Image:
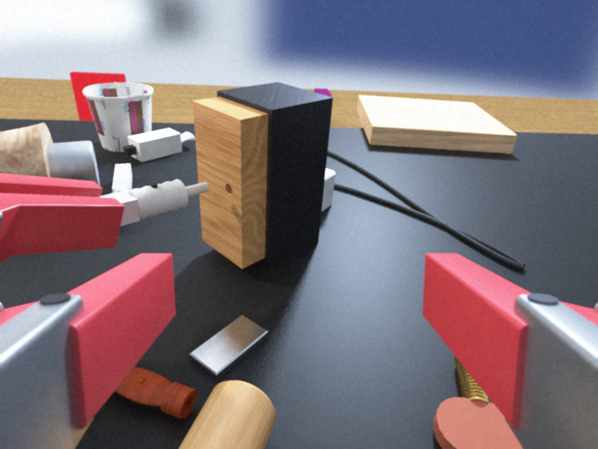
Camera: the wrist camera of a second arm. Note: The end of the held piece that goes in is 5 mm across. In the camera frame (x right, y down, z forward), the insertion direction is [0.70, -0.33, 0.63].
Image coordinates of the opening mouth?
[228, 189]
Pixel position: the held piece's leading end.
[206, 186]
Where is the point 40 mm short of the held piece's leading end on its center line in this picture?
[129, 206]
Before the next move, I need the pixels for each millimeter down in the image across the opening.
2.0
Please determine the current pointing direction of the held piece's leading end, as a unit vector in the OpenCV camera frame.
[0.70, -0.27, 0.66]
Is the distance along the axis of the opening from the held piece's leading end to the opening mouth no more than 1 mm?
no
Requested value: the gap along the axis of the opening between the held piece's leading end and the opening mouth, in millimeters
8 mm
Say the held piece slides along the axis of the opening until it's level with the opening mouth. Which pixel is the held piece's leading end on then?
[219, 182]
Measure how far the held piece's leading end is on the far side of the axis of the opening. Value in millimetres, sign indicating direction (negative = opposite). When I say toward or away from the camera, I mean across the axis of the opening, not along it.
6
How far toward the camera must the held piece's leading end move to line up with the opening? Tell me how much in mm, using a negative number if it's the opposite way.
6
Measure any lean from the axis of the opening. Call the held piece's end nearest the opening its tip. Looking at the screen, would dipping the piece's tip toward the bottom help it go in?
No
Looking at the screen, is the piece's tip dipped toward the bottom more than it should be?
Yes
